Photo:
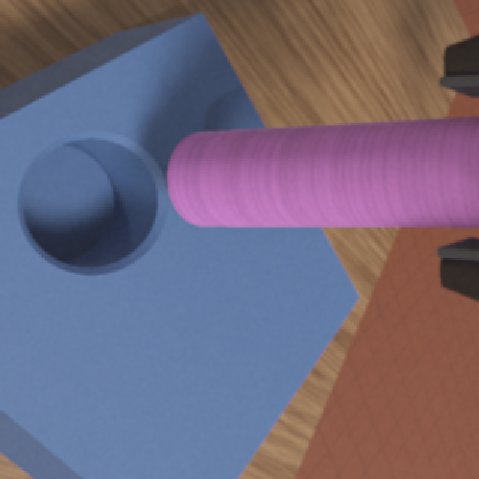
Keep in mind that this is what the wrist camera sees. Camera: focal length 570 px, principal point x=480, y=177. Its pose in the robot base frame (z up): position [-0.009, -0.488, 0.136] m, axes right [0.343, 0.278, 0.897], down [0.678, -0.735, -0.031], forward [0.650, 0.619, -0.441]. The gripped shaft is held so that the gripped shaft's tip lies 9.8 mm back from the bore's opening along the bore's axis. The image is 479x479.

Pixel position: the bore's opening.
x=101, y=202
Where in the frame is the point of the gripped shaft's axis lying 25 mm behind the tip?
x=317, y=176
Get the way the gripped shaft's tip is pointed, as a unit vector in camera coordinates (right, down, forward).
[-0.95, 0.02, 0.30]
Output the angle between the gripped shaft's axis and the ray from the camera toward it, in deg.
47.1
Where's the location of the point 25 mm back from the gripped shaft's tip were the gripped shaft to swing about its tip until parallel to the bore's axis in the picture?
x=303, y=174
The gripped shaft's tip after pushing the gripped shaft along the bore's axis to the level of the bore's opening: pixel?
x=173, y=180
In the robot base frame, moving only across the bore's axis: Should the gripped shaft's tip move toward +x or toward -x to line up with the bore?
-x
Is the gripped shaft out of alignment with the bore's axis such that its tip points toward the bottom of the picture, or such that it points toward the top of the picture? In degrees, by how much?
0.5° up
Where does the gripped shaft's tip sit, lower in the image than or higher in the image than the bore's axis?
Higher
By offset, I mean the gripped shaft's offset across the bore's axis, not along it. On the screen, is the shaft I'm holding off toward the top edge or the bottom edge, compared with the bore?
top
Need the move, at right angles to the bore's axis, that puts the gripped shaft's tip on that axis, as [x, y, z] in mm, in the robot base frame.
[-7.7, -12.4, 0.0]
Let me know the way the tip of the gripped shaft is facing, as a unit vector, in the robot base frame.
[-0.12, -0.10, -0.99]
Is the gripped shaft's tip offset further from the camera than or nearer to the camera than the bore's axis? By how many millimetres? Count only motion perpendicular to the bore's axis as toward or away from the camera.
14 mm further
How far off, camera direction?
14 mm too far from the camera.
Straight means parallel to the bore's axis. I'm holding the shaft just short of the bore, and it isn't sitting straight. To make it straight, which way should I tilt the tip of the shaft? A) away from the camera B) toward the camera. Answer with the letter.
A
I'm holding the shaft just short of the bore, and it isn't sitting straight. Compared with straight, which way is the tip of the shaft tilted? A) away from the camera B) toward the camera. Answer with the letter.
B
